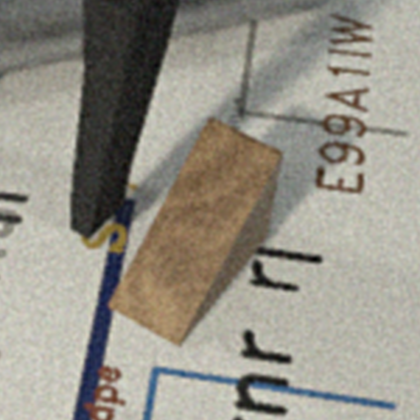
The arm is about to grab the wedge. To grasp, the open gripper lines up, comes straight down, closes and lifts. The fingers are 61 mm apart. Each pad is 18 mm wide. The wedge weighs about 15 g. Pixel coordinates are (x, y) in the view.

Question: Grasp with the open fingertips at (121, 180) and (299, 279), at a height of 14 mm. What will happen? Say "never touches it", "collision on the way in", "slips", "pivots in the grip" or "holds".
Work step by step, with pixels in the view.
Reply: Way in: clear.
The fingers overlap it by 19 mm from their tips.
Width at the pads: 23 mm
Once gripped, the pads press on it head-on.
Weight: about 15 g
Center of mass: (206, 229), 1 mm horizontally from the middle of where it's gripped
The pads can hold that.
Answer: holds
